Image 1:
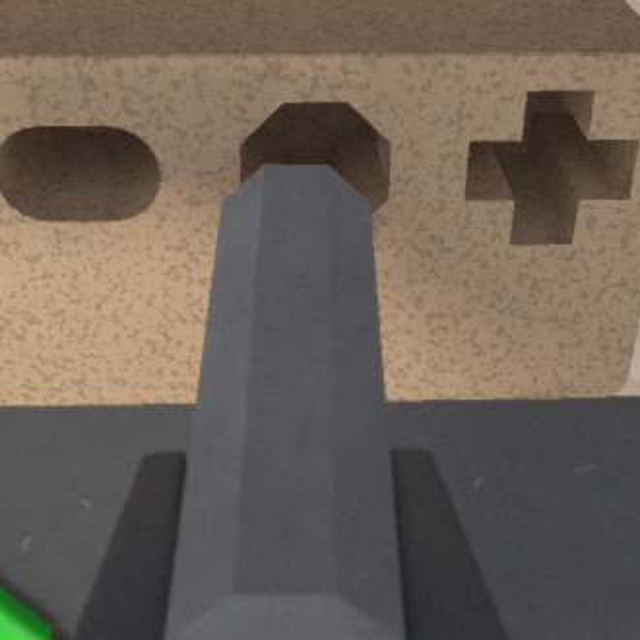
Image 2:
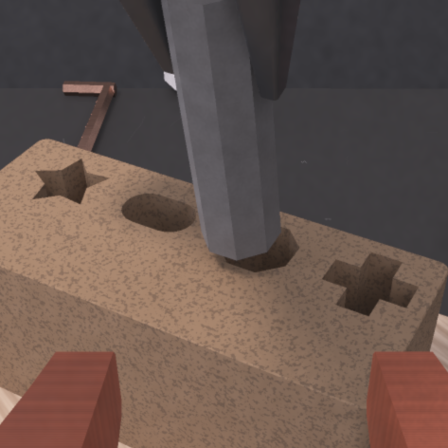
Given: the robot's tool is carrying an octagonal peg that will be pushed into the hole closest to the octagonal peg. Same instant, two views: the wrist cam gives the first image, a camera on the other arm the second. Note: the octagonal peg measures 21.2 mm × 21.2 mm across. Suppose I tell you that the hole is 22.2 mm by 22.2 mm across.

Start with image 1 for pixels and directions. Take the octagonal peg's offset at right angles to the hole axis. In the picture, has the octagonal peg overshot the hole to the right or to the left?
It has overshot to the left.
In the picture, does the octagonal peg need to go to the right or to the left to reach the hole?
It needs to go to the right.
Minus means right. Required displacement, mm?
-3 mm
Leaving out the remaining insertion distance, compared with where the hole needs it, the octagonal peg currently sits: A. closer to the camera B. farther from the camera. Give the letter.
B
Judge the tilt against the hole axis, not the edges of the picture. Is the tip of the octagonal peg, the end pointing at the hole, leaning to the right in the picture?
Yes
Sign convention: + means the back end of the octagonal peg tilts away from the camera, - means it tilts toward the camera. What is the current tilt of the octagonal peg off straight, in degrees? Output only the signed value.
+6
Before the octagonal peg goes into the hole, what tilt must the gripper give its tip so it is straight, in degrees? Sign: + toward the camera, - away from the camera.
-6°
